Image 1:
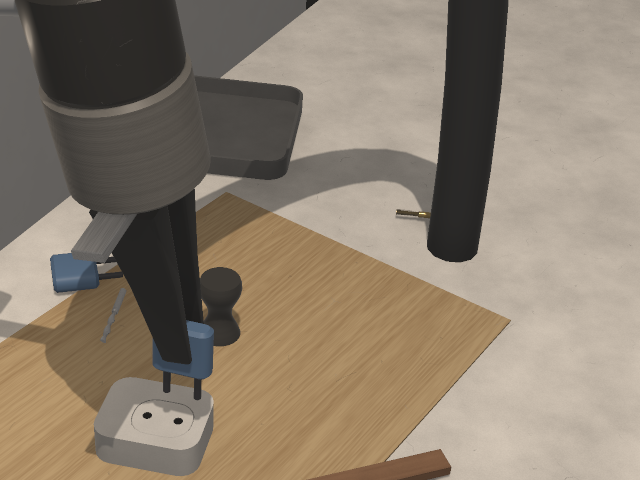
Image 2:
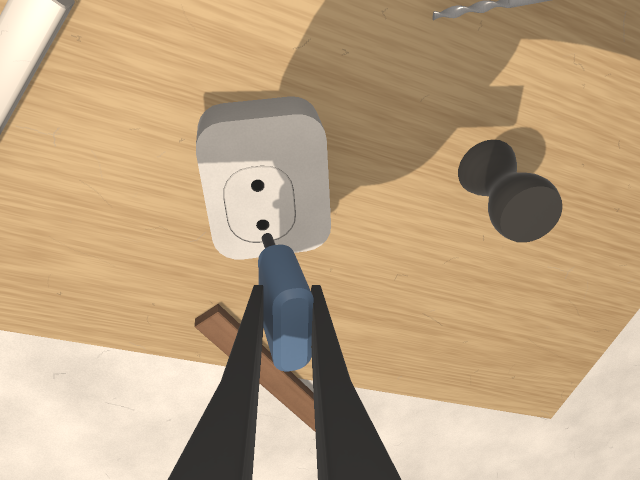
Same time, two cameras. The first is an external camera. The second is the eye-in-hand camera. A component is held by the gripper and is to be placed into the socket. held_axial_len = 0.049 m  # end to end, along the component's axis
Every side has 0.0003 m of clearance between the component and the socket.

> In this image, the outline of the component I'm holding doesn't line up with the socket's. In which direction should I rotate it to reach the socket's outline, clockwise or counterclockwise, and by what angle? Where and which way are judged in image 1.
Counterclockwise, 5°.
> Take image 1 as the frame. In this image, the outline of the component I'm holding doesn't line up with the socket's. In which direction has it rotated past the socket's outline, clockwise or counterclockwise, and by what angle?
Clockwise, 5°.
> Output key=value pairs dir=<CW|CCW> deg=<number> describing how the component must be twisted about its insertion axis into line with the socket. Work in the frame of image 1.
dir=CCW deg=5
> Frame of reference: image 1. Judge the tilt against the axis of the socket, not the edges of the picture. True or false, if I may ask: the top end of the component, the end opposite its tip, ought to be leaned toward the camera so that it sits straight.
True
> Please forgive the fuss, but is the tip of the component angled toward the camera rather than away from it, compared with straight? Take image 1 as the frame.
Yes
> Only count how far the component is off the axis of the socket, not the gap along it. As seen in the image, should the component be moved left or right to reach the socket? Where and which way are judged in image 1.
Left
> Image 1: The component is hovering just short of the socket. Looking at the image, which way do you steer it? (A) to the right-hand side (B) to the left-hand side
B
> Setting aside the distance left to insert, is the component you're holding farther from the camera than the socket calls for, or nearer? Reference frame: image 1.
Nearer
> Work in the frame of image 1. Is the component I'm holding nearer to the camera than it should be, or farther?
It's nearer than it should be.
